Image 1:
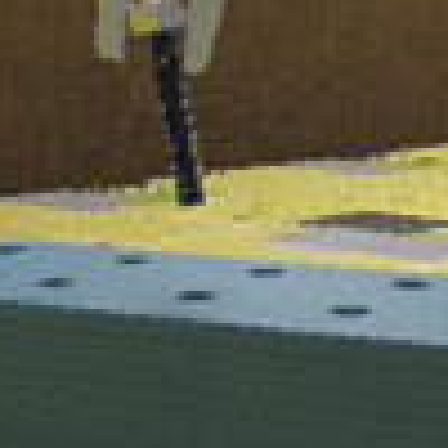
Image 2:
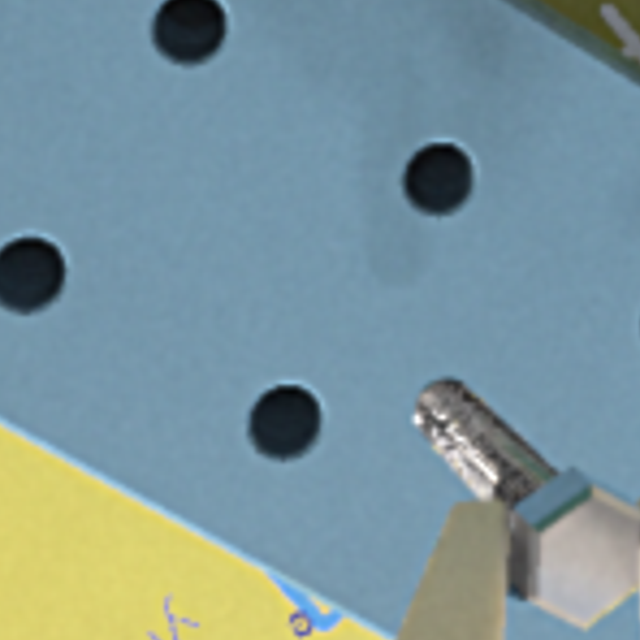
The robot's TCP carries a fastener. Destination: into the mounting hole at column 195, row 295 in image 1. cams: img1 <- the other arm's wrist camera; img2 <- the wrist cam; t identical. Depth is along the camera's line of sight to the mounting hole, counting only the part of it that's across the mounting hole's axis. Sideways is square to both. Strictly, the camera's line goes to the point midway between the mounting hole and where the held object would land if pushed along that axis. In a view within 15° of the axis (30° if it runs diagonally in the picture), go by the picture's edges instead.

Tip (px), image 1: (193, 204)
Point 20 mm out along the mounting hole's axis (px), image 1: (194, 181)
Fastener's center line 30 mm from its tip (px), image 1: (161, 41)
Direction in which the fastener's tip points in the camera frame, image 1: [0.18, 0.95, 0.24]
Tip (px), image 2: (443, 408)
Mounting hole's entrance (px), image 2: (440, 177)
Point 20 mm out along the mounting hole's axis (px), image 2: (465, 226)
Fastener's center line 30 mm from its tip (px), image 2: (557, 525)
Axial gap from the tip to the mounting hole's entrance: 13.5 mm
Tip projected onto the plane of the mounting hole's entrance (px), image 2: (427, 362)
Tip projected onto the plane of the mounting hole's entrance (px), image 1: (193, 277)

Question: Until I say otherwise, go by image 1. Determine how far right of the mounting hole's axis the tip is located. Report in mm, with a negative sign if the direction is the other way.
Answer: -0.3

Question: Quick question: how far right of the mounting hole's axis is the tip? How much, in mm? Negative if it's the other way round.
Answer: -0.3

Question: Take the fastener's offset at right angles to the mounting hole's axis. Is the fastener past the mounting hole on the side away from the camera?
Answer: Yes

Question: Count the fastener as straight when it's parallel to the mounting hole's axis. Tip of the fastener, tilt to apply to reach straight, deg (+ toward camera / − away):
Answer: 2°

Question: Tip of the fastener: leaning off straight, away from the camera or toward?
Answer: Away
